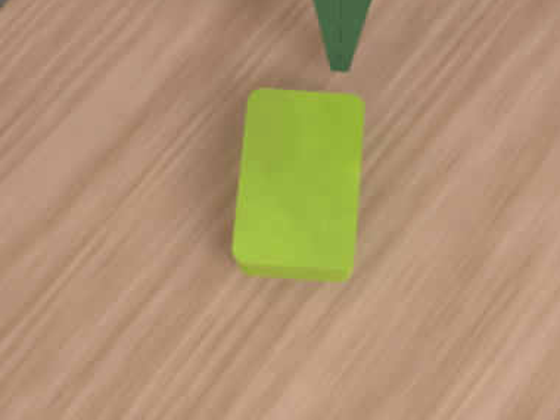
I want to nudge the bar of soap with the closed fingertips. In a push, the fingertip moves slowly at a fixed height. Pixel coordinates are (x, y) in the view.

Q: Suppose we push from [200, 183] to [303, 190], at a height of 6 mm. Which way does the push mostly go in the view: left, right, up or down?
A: right

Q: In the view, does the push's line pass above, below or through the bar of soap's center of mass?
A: Through it

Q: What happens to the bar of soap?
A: It slides along with almost no turn.
